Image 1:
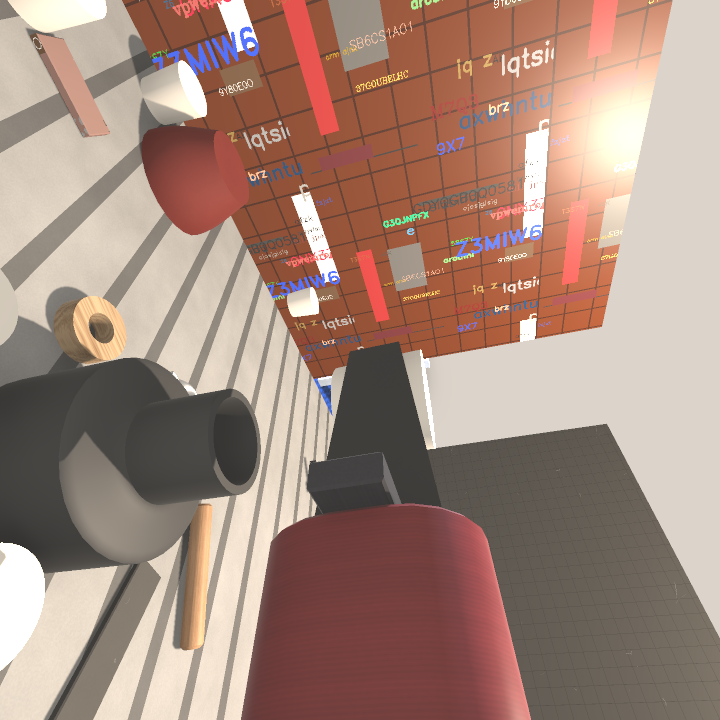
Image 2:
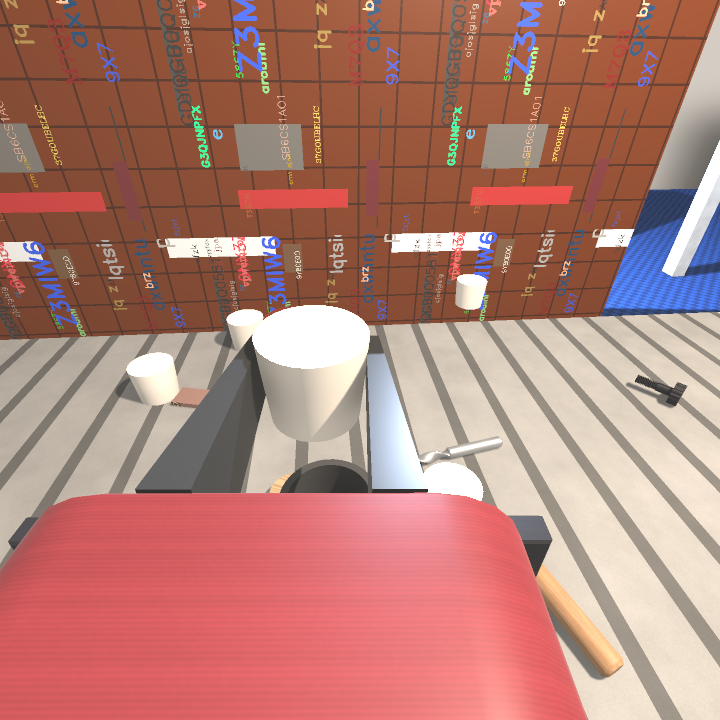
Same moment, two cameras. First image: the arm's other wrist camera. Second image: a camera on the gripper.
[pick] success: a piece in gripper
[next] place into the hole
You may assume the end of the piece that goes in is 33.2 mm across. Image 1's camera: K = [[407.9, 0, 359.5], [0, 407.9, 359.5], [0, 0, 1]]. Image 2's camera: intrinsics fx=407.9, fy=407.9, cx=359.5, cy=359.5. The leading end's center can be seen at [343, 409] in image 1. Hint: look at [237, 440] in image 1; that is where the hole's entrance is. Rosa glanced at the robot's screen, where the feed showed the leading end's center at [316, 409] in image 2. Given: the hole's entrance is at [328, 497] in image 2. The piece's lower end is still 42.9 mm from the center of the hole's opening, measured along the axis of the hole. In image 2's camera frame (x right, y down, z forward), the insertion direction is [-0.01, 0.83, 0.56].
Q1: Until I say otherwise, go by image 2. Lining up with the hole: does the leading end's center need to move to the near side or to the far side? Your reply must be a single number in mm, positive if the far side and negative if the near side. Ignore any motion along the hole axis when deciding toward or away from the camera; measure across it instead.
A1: -4
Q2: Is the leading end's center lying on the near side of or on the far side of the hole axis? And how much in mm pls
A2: 4 mm to the far side
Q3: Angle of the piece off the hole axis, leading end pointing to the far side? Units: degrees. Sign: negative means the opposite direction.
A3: 2.2
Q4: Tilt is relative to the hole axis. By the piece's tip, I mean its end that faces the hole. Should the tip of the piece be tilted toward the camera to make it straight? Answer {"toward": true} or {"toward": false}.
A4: {"toward": true}
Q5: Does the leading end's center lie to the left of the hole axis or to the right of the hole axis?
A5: left
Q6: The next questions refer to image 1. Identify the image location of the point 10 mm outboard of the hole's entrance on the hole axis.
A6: [261, 436]
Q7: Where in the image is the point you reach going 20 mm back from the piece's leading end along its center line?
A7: [396, 402]
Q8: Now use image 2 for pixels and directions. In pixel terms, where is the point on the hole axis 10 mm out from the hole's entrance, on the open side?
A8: [327, 480]
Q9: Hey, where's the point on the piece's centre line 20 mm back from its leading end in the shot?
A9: [313, 363]
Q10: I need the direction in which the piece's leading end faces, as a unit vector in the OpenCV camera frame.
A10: [-0.02, 0.81, 0.59]
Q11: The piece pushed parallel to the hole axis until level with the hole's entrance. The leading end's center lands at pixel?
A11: [321, 489]
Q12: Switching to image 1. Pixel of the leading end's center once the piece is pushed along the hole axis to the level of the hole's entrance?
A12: [236, 426]
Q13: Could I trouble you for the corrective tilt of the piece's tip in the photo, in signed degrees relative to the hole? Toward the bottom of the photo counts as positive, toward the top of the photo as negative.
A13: +2.2°
